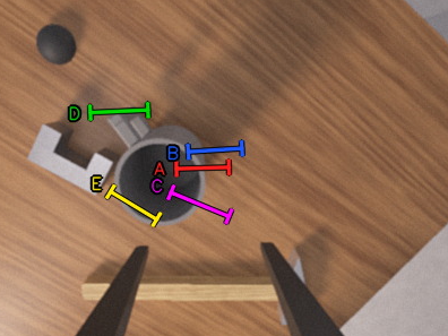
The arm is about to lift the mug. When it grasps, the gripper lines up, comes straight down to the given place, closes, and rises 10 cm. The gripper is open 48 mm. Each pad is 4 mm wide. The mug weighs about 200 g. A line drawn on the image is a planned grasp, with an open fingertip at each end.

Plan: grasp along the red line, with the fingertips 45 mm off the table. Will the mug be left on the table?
No
